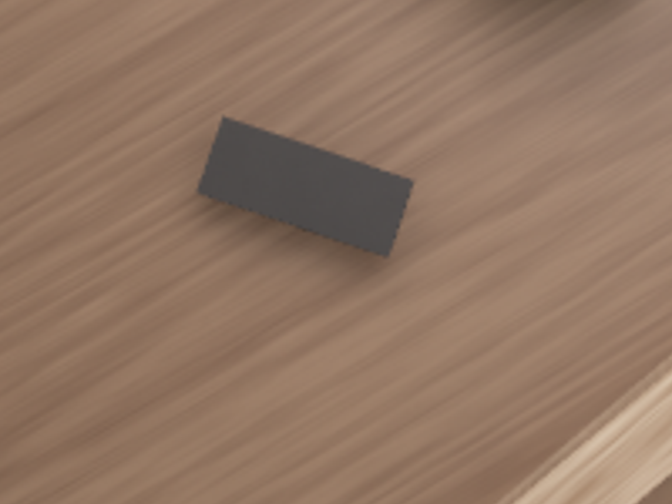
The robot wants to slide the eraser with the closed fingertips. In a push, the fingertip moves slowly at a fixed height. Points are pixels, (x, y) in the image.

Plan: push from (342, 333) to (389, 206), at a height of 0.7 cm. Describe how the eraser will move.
It slides, and turns counterclockwise by about 35° (seen from above).
